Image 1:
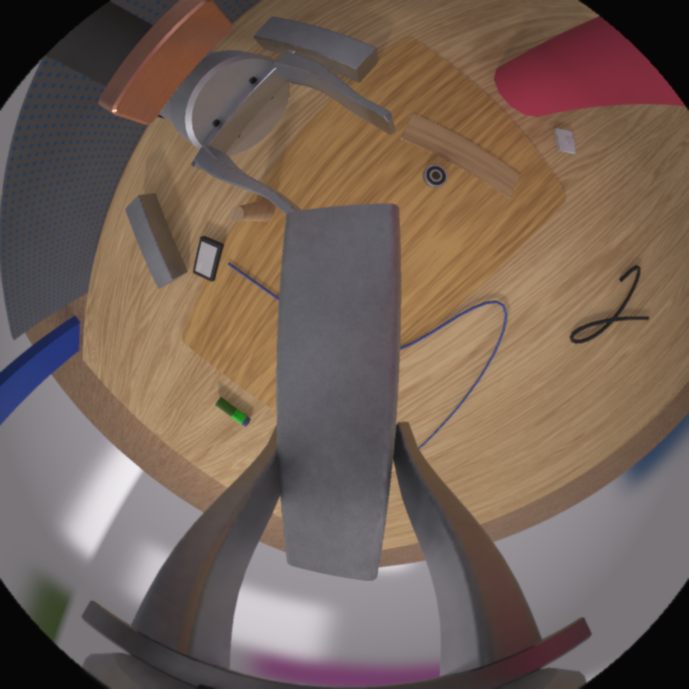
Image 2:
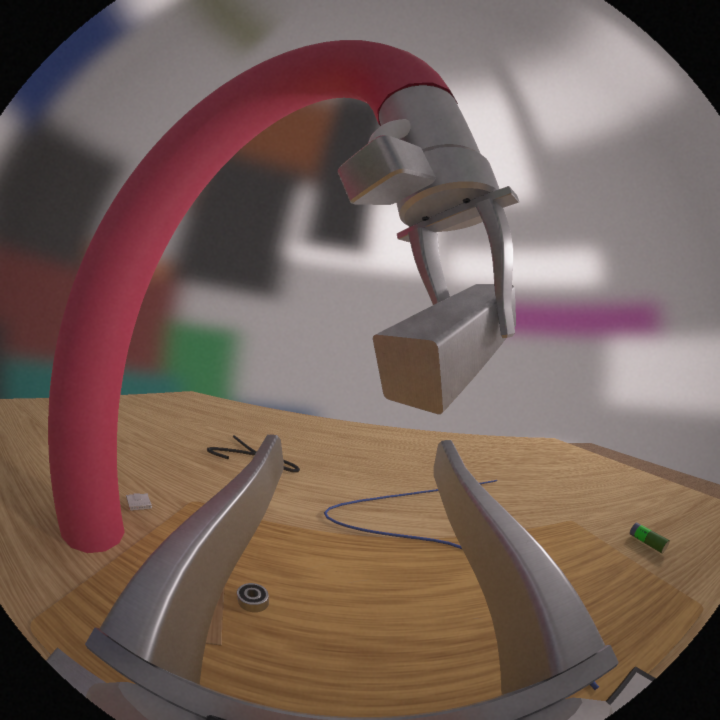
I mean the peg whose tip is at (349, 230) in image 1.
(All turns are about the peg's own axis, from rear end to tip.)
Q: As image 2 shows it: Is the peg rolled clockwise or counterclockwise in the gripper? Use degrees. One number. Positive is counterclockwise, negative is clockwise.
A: -12
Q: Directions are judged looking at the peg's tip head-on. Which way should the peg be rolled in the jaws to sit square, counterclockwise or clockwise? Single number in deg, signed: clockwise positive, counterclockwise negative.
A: -12
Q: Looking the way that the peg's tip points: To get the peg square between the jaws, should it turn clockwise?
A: Yes
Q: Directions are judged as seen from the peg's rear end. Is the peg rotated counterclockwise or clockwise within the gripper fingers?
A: Counterclockwise
